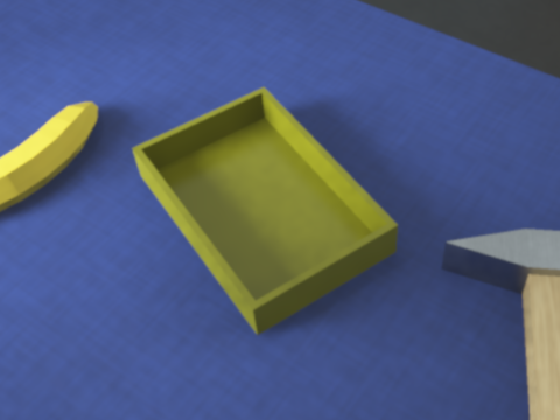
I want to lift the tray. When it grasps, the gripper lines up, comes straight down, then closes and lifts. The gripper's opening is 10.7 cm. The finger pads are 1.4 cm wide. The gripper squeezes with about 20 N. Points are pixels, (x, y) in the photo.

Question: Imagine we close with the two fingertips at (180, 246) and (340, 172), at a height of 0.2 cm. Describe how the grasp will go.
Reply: It's held firmly, and lifts cleanly.
